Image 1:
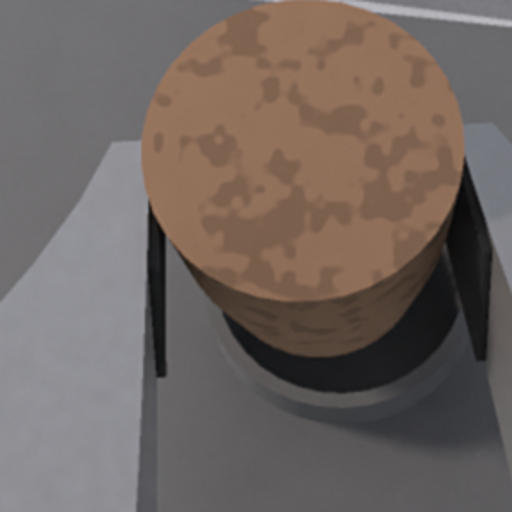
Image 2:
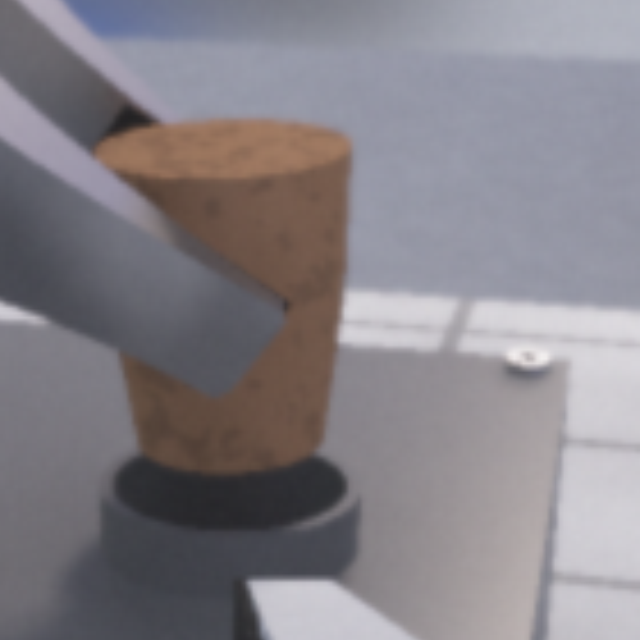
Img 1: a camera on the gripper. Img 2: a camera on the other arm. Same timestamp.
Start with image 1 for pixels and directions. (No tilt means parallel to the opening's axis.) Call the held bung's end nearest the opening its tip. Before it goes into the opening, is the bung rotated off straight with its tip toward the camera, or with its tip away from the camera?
It's rotated with its tip away from the camera.
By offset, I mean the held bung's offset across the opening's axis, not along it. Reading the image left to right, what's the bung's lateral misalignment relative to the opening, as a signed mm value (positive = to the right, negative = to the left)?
-1.9 mm
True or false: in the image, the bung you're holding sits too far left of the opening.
True
